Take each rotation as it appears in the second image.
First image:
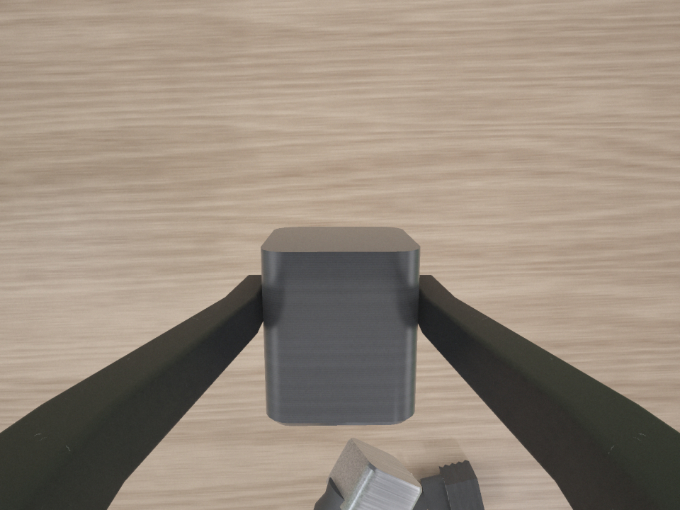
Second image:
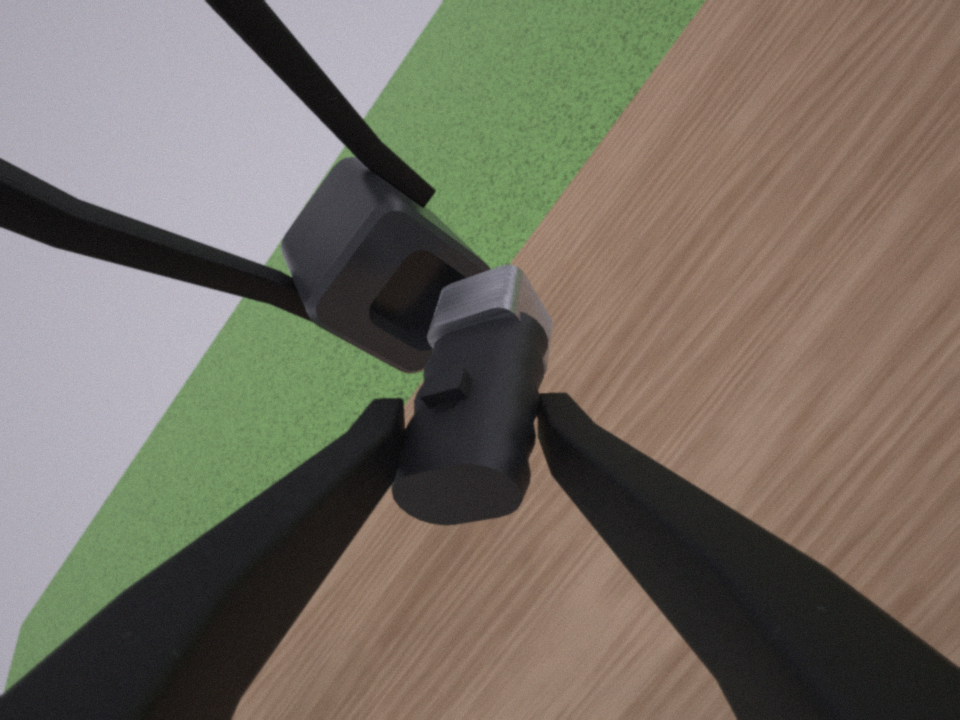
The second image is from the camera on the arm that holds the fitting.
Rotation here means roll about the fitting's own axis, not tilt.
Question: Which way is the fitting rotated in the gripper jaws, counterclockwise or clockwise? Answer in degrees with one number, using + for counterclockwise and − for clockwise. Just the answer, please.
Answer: +28
